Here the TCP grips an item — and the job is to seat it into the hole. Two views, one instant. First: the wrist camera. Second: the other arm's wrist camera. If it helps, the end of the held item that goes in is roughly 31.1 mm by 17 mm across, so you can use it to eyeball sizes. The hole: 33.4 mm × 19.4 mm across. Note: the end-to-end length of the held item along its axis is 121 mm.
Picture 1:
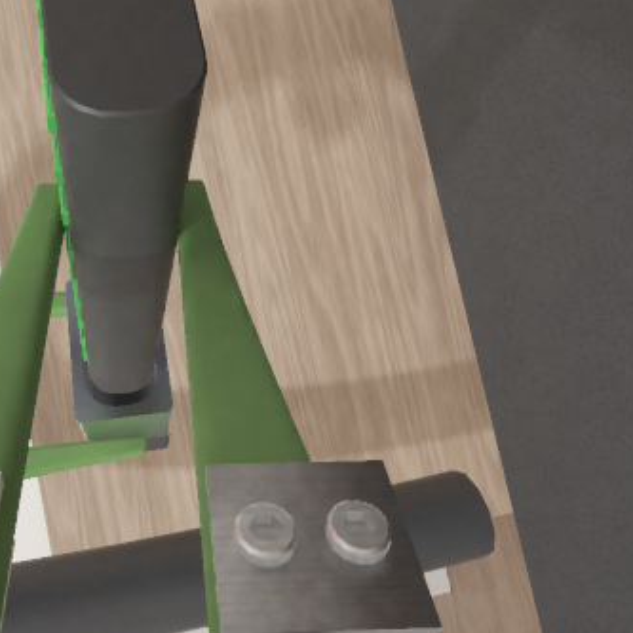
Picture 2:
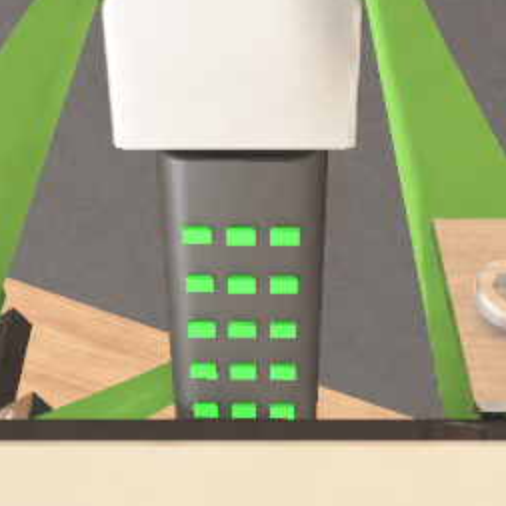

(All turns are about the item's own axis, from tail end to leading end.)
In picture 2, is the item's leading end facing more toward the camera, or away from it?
toward
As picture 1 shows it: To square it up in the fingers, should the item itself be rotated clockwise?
yes
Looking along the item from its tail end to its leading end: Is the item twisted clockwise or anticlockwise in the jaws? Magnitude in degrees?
6° anticlockwise
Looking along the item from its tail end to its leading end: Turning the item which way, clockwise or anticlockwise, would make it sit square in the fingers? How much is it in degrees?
6° clockwise
